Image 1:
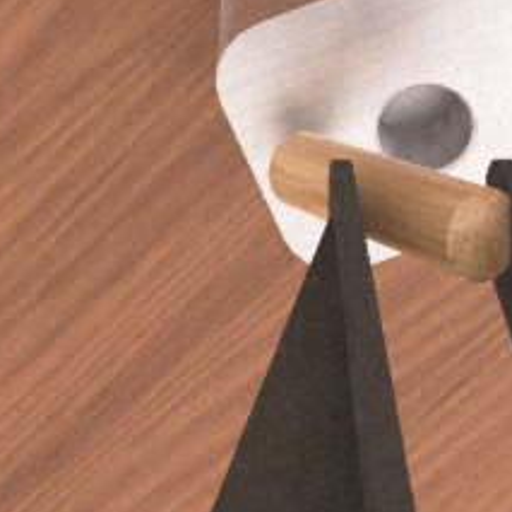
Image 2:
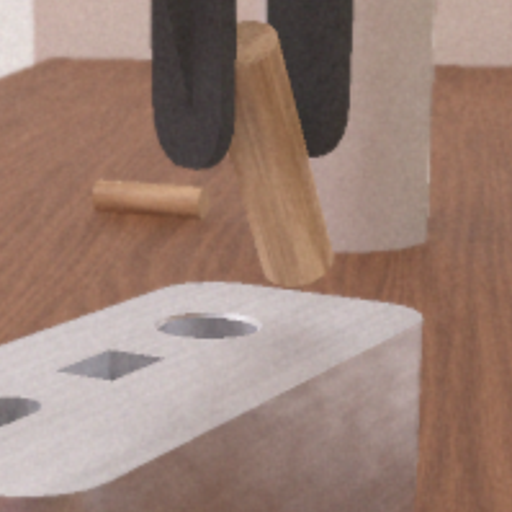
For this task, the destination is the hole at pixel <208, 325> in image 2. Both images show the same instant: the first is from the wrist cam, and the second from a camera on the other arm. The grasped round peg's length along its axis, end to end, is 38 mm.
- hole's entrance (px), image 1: (425, 131)
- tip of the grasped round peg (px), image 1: (300, 169)
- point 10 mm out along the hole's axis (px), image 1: (436, 166)
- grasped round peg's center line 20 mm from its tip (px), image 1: (387, 200)
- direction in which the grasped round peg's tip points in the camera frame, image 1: [-0.51, -0.05, 0.86]
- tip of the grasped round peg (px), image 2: (298, 261)
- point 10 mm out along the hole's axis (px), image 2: (208, 252)
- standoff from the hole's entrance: 6.2 mm
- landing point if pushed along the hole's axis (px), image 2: (297, 304)
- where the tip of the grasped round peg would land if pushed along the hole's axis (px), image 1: (298, 147)

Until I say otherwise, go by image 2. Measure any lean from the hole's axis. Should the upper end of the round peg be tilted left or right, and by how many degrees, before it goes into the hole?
Right, 13 degrees

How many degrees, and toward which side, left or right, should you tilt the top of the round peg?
13 degrees, right

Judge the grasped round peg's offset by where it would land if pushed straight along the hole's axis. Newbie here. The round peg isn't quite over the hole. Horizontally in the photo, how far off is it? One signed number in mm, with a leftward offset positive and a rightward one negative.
-12.5 mm

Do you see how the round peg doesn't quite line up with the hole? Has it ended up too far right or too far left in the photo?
It's ended up too far right.

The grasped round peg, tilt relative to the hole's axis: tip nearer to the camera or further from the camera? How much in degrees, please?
31° further

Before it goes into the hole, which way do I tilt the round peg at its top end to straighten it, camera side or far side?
Far side

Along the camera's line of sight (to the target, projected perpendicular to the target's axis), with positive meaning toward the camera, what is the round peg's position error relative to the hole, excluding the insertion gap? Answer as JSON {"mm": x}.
{"mm": -13.0}

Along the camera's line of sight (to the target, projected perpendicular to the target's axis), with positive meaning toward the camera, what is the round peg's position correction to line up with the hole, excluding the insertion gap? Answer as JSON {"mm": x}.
{"mm": 13.0}

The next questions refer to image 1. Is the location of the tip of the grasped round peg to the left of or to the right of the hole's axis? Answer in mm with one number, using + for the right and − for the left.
-18.0

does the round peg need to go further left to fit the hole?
no
